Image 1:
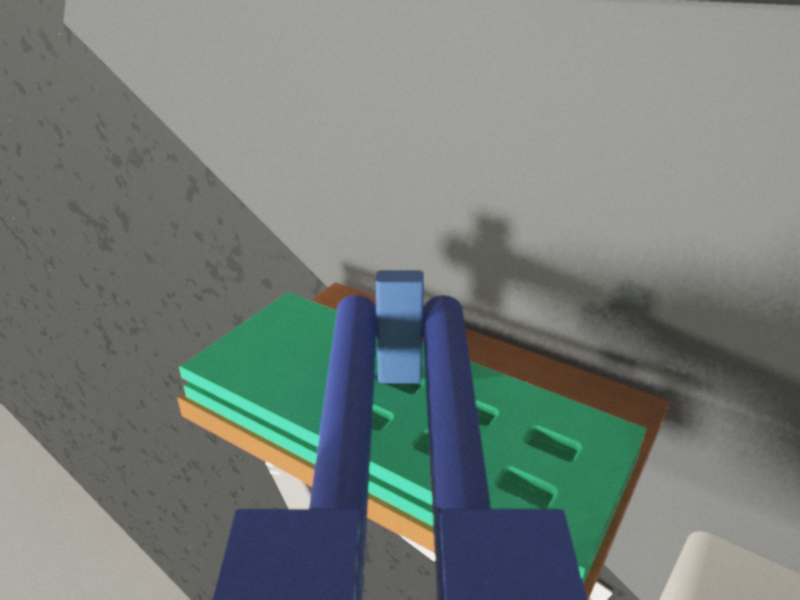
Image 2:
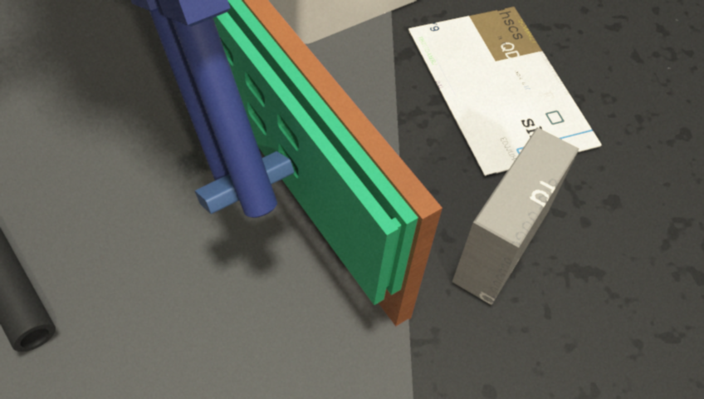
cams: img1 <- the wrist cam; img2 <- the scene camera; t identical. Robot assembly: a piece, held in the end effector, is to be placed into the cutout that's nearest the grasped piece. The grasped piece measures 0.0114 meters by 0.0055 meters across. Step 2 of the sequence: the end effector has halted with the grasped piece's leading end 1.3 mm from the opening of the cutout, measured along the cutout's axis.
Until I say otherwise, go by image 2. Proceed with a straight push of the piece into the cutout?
Not yet. Twist the piece 33° clockwise, as seen from its tail end. Then guide it straight in.
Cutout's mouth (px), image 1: (399, 379)
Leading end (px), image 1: (400, 375)
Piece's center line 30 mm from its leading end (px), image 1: (400, 278)
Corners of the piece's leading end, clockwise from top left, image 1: (378, 369), (421, 369), (421, 382), (378, 382)
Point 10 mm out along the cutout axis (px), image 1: (399, 349)
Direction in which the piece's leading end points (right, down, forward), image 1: [0.00, 0.83, 0.55]
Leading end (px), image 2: (285, 162)
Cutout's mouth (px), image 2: (288, 160)
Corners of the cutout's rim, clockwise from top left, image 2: (279, 143), (297, 167), (297, 178), (279, 154)
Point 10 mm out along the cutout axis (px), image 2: (262, 173)
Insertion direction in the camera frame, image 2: [0.83, -0.44, 0.34]
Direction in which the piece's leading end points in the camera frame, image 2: [0.83, -0.44, 0.34]
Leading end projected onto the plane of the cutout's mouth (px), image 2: (288, 160)
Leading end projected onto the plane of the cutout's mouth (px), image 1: (400, 379)
